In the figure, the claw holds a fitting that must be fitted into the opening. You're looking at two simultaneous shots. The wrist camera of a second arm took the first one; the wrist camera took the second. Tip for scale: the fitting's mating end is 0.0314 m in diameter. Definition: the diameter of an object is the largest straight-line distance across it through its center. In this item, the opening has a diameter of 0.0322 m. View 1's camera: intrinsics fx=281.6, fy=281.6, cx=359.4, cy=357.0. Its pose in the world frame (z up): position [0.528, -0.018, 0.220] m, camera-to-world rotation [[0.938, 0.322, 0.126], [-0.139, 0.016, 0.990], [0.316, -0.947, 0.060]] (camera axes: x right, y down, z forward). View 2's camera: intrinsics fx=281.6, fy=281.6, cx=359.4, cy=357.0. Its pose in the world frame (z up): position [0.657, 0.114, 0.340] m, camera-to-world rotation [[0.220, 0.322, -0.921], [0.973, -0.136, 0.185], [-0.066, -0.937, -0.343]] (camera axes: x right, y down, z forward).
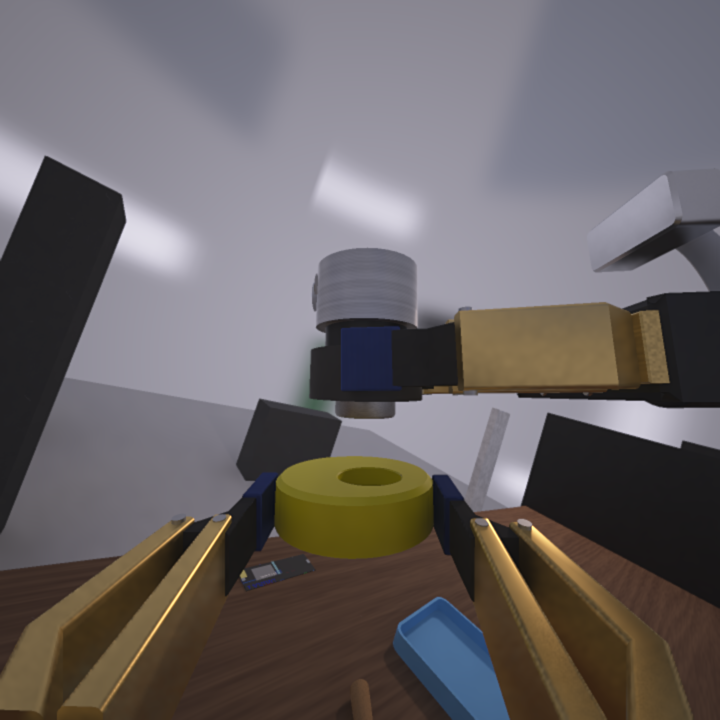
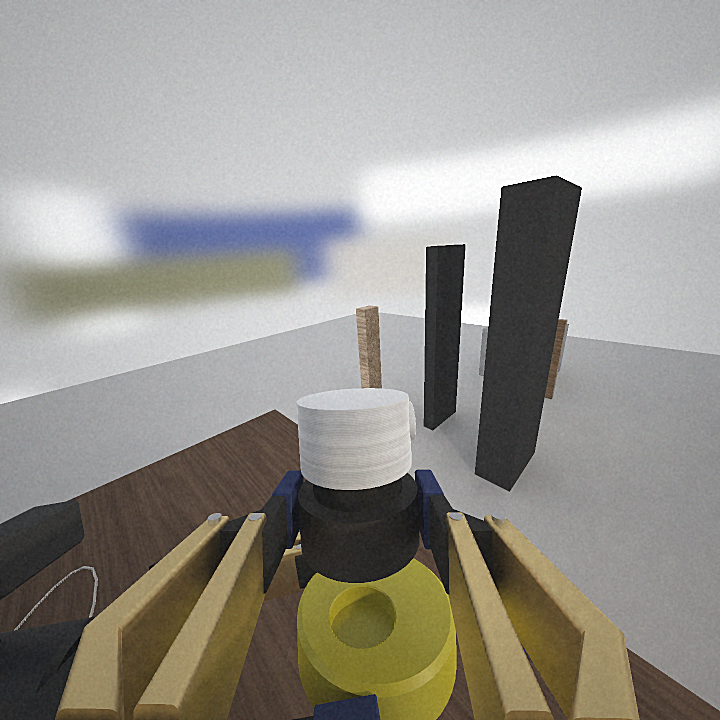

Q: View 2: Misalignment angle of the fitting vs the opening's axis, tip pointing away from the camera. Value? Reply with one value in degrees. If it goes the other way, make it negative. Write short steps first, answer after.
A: If it were straight, the fitting would be seen about 54° from end-on
It's seen about 53° from end-on
Its rear end leans 54 - 53 = 1° towards the camera, so its tip points away from the camera
Final answer: 1
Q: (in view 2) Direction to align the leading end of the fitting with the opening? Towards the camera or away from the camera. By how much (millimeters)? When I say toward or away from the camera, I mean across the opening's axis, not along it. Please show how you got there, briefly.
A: View 2: tip at (361, 551), opening at (362, 613)
View 1: tip at (365, 415), opening at (369, 475)
Let g be the gap along the axis, d the offset away from view 2's camera, and s the offset to the right in view 2
s ≈ 0.1 mm
In view 2 it looks 22.9 mm out along the axis: 0.72 g + 0.69 d = 22.9
In view 1 it looks -2.3 mm across the axis (right is positive): -1.0 d + 0.01 s = -2.3
Solving: g = 29.6 mm, d = 2.3 mm
Final answer: 2.3 mm towards
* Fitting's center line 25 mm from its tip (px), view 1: (365, 367)
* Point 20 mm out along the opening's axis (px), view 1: (369, 434)
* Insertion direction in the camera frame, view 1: [-0.01, 0.99, -0.13]
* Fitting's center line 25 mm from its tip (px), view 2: (358, 502)
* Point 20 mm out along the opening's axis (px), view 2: (361, 573)
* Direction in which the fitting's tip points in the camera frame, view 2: [0.05, 1.00, 0.04]
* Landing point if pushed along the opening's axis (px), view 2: (362, 608)
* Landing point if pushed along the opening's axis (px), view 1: (365, 475)
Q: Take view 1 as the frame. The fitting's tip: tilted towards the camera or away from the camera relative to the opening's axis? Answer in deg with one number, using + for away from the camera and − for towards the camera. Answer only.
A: 2
